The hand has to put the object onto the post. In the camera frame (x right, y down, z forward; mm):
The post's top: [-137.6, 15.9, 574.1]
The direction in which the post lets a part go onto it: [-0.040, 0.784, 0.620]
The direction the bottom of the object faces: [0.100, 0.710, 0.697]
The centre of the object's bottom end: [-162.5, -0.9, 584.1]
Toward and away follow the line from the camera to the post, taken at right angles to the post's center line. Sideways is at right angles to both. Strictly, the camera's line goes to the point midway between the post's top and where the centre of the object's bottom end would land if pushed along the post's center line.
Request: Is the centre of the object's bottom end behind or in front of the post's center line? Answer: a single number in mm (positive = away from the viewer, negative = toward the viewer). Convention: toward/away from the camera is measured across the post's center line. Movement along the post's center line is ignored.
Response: 24.8

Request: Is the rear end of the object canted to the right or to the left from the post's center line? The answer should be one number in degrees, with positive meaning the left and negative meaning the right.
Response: 9

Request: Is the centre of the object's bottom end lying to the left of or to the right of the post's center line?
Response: Left

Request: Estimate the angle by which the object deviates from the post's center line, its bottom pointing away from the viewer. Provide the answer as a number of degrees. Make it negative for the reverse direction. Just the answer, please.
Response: 4
